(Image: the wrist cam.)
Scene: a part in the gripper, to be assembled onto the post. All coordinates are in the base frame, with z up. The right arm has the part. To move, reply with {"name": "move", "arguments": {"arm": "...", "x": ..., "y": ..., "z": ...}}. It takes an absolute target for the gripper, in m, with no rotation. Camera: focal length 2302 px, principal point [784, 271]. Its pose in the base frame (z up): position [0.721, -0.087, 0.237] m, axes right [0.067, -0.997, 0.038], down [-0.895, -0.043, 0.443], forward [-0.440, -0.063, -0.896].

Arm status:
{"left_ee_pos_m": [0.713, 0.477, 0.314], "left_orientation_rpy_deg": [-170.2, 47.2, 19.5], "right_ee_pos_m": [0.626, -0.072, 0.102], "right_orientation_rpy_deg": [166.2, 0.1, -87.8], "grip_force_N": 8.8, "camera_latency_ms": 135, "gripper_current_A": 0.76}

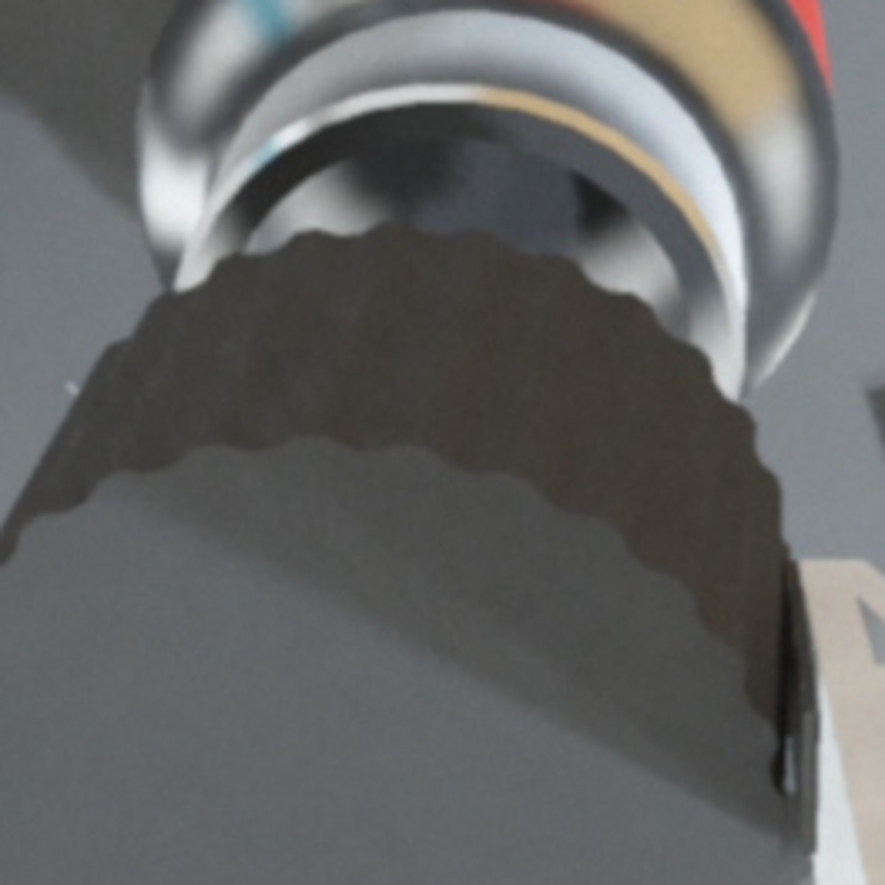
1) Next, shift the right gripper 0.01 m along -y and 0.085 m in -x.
{"name": "move", "arguments": {"arm": "right", "x": 0.541, "y": -0.082, "z": 0.102}}
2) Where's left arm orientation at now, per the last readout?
[-170.2, 47.2, 19.5]
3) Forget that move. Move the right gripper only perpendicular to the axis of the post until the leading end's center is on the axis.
{"name": "move", "arguments": {"arm": "right", "x": 0.626, "y": -0.072, "z": 0.102}}
